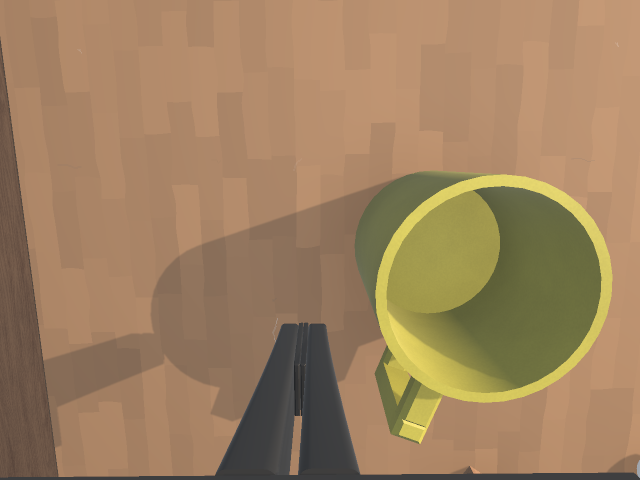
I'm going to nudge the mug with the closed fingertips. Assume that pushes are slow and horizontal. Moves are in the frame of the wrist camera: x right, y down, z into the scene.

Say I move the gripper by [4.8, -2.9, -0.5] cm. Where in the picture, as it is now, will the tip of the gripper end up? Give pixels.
[437, 265]

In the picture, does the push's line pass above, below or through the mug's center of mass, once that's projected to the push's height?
Above it

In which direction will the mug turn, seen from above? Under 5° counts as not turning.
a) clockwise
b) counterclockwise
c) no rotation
a

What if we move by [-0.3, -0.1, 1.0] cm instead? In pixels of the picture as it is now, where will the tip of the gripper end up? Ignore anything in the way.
[296, 336]

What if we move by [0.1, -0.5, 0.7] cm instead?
[308, 325]

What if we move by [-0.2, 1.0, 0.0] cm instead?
[299, 372]

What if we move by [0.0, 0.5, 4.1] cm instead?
[307, 332]

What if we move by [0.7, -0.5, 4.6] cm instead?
[322, 310]

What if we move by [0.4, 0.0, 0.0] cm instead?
[315, 343]

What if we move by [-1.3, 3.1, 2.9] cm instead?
[277, 398]
